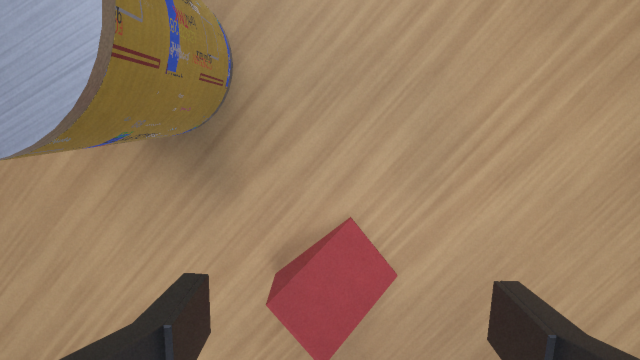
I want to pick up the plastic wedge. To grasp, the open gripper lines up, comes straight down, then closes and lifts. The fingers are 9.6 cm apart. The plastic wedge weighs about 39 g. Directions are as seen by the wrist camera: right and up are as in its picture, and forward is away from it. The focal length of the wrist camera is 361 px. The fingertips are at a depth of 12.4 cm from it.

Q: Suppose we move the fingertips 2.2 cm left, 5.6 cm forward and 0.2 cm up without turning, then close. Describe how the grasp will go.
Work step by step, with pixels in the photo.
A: Open fingertips: [200, 260] and [393, 265]
Their height above the table: 2.1 cm
Way in: clear.
The fingers overlap it by 0.9 cm from their tips.
They meet a corner or a slope.
That's too steep for friction to hold.
Answer: It slips out of the fingers as they lift.

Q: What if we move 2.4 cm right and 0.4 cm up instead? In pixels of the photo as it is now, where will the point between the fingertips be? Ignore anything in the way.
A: [418, 295]

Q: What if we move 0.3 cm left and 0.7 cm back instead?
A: [343, 314]

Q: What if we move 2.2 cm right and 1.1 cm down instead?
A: [414, 340]

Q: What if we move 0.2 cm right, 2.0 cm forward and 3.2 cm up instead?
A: [351, 209]
